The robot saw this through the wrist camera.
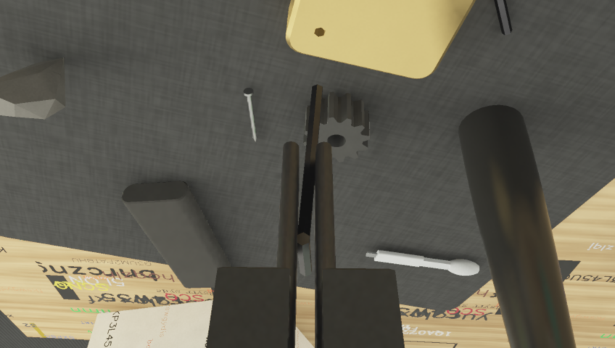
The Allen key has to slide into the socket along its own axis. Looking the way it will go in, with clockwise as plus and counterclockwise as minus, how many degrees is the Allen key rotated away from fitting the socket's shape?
-15.9°

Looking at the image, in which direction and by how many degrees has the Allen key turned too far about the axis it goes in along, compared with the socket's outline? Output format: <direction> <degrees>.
counterclockwise 15.9

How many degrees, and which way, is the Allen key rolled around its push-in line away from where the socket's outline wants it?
15.9° counterclockwise.

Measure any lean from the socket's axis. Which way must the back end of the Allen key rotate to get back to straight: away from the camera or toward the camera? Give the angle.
Toward the camera, 5.8°

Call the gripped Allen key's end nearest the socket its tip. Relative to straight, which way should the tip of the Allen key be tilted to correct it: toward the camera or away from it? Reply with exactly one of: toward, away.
away

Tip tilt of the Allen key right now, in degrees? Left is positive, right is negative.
-2.1°

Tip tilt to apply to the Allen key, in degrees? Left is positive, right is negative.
+2.1°

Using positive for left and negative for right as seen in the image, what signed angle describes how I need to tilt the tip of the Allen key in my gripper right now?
2.1°
